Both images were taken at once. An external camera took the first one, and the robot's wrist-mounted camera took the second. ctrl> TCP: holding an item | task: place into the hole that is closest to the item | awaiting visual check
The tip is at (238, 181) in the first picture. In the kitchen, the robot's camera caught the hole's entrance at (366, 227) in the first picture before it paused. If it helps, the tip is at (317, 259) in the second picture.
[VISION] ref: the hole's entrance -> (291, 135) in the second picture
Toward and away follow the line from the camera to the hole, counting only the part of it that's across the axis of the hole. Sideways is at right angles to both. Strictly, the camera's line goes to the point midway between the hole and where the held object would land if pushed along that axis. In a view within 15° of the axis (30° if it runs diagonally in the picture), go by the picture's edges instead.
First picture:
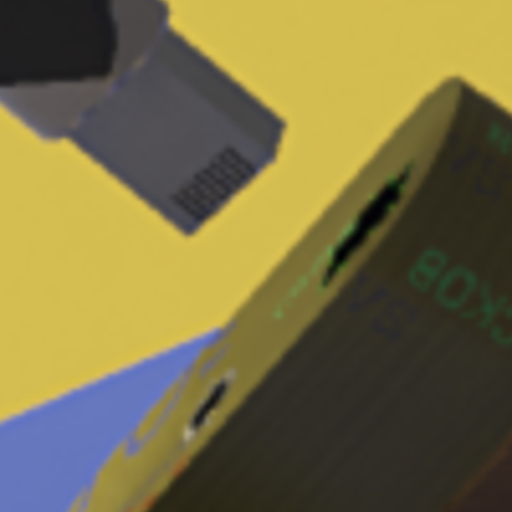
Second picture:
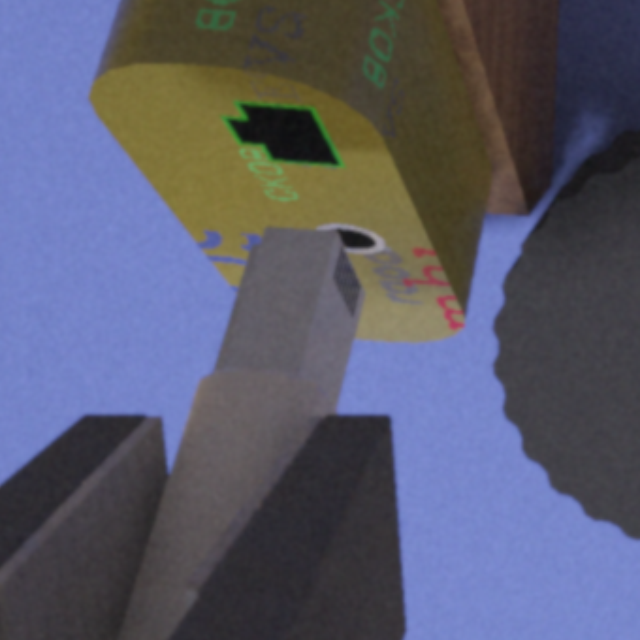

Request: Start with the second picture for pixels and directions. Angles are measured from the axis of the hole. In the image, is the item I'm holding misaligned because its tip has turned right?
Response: Yes

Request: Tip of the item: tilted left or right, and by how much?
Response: Right by 2°

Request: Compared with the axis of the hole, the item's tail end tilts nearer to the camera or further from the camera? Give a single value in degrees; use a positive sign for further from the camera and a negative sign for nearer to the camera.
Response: -6

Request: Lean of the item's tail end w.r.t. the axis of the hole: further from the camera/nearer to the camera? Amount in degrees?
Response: nearer, 6°

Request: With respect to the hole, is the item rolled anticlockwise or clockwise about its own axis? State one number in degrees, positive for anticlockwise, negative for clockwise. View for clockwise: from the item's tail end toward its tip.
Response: 2
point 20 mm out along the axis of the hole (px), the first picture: (184, 104)
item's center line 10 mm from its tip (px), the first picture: (154, 111)
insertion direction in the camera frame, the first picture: [0.76, 0.58, 0.28]
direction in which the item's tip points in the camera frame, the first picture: [0.68, 0.65, 0.32]
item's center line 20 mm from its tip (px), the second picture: (262, 459)
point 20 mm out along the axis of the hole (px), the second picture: (241, 327)
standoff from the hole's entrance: 13 mm
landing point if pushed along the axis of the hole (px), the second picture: (346, 140)
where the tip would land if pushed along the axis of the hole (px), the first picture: (354, 259)
